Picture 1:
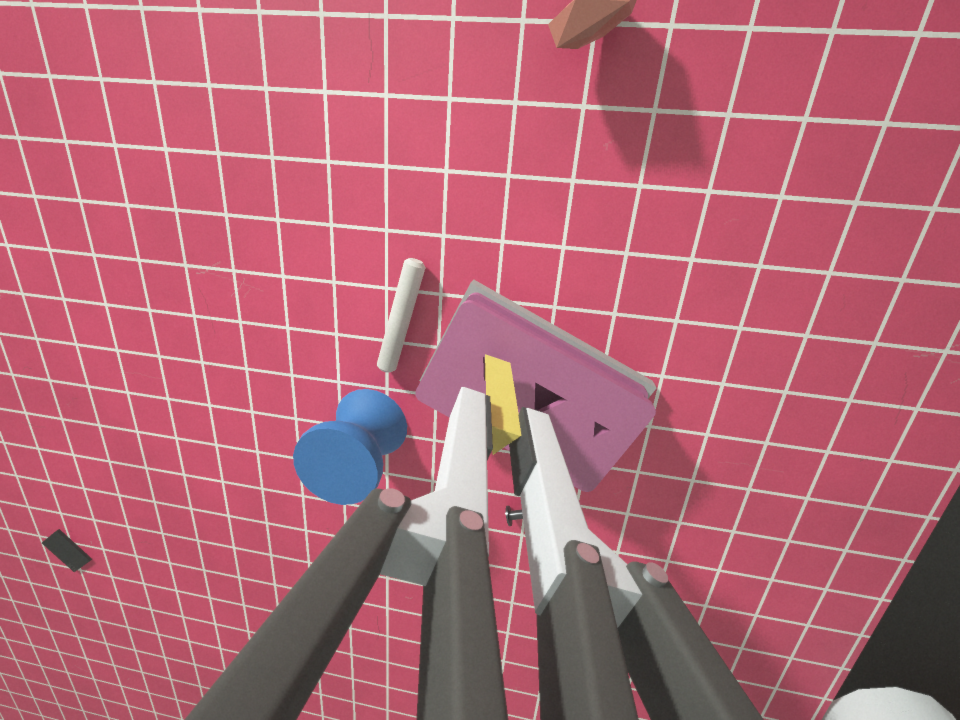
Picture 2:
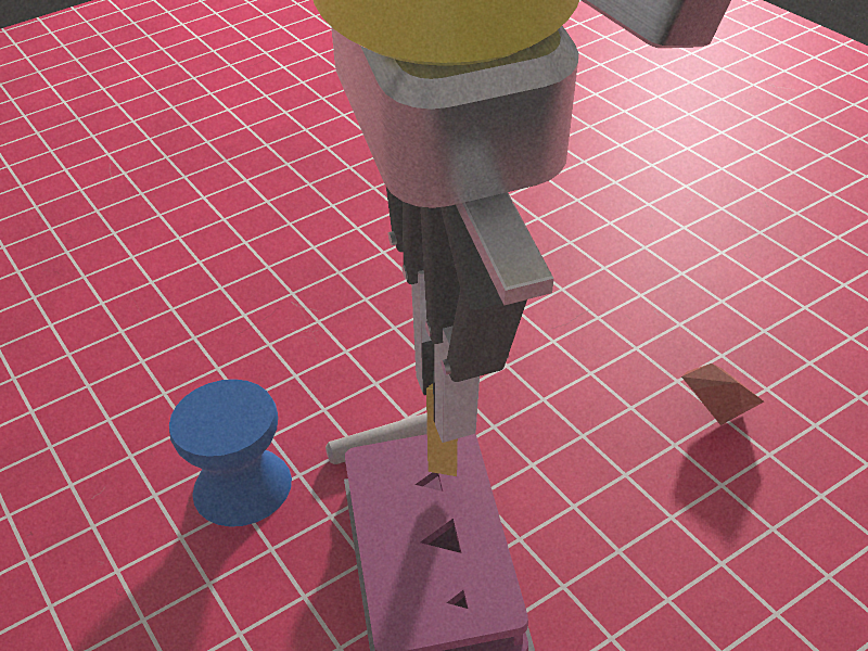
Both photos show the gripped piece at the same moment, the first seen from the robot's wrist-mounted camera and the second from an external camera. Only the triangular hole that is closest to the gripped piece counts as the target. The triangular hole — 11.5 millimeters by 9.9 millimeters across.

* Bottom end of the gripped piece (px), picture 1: [494, 365]
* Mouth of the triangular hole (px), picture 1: [491, 369]
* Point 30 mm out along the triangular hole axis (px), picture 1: [479, 399]
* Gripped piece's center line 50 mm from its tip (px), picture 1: [500, 433]
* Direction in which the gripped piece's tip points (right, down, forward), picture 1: [0.00, -0.40, 0.92]
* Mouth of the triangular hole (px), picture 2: [431, 481]
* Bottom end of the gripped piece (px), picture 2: [444, 467]
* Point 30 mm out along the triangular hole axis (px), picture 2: [426, 427]
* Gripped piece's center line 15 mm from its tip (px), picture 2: [444, 445]
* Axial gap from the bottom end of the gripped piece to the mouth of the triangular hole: 6.7 mm
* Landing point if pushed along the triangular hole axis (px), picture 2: [445, 478]
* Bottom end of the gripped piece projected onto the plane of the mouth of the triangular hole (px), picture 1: [496, 359]

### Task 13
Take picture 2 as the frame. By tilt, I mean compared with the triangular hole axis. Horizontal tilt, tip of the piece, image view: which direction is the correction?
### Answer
Right

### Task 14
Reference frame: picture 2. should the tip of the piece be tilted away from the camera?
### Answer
no

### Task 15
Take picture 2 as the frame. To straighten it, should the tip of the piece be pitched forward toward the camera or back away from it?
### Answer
The tip should be pitched forward toward the camera.

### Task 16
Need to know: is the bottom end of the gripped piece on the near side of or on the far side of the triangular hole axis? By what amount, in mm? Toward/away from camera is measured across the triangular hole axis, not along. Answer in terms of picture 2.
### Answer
Far side, 0.6 mm

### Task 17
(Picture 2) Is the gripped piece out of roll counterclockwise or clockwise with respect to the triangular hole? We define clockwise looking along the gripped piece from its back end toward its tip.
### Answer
Counterclockwise

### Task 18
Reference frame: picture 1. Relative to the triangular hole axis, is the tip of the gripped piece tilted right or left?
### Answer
Left

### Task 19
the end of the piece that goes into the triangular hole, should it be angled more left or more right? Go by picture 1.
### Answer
right

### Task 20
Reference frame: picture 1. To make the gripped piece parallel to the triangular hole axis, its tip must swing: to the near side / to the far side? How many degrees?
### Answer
0.0°
